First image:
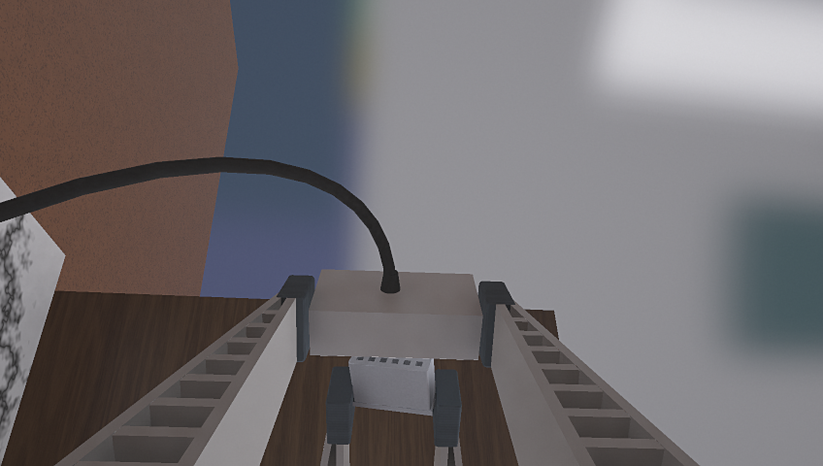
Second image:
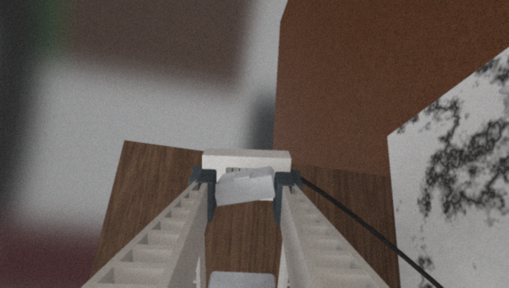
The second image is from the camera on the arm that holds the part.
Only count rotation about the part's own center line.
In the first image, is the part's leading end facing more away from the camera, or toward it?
Toward
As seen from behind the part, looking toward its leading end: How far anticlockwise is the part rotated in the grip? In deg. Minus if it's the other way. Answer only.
14
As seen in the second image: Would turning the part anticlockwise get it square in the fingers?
No
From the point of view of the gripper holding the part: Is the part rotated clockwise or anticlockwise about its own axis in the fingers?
Anticlockwise
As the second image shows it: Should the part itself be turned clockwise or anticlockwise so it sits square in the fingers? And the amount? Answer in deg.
14° clockwise
